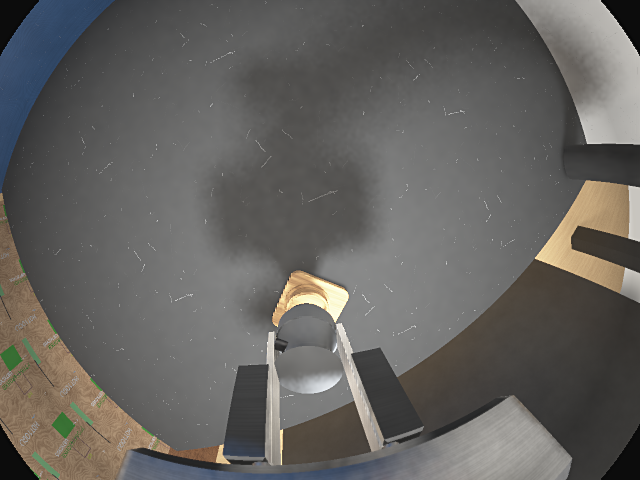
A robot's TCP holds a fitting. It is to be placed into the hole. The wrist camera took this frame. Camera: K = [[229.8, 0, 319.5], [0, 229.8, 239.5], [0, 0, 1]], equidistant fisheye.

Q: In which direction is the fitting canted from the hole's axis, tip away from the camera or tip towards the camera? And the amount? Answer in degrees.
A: 0°
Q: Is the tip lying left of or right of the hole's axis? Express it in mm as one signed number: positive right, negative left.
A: -1.2
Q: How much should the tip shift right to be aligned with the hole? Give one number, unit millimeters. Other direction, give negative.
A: 1.2
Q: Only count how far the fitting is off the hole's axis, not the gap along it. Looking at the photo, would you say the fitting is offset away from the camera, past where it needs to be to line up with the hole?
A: No
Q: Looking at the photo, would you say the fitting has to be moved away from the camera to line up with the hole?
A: Yes
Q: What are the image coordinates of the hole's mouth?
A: (307,311)
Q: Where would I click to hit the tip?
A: (306,322)
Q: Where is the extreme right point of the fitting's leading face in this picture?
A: (328,320)
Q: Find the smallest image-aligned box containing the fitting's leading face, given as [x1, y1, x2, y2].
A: [284, 303, 328, 339]
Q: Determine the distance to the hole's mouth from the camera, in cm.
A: 19.4 cm
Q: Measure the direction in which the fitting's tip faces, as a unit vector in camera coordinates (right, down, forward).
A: [-0.06, -0.21, 0.98]
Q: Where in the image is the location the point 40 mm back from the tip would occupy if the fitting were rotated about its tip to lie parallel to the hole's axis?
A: (309,362)
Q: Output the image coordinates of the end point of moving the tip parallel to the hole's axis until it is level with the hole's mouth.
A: (305,297)
